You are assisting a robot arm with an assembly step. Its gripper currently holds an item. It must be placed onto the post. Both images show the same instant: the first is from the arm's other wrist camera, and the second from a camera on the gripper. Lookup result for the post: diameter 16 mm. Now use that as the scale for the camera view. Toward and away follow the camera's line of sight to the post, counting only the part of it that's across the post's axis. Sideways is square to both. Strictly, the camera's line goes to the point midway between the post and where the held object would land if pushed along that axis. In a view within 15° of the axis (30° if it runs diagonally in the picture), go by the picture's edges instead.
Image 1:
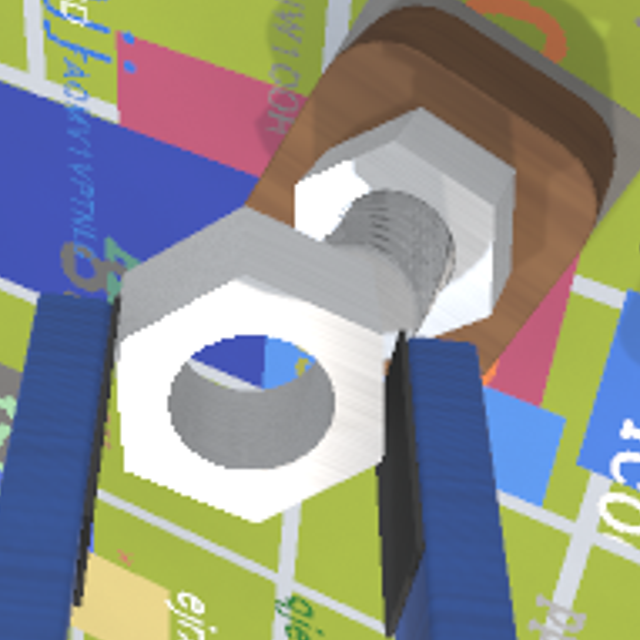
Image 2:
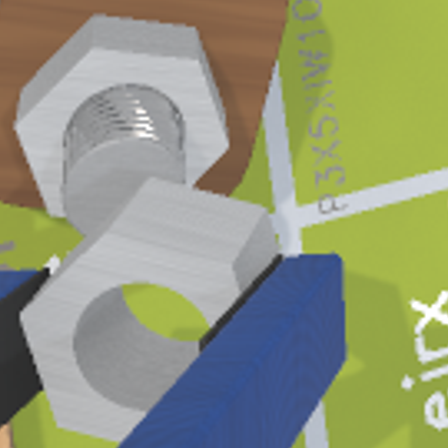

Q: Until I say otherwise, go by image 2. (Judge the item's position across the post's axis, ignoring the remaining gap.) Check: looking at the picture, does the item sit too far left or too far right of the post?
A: Too far right
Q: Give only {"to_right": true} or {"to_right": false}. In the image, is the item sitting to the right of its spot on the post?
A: {"to_right": true}
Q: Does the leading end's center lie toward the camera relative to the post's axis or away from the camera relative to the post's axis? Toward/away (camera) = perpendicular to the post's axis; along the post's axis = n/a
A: Away
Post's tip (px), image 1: (354, 307)
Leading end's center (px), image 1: (250, 327)
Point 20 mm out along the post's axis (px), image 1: (299, 390)
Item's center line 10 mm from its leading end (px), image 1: (251, 383)
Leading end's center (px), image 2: (185, 282)
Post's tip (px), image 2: (124, 192)
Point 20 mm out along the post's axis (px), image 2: (122, 269)
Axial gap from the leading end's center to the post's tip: 1.85 cm
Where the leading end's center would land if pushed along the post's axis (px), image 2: (181, 210)
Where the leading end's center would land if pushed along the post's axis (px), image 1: (306, 256)
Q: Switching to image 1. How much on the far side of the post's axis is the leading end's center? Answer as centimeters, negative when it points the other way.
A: -0.17
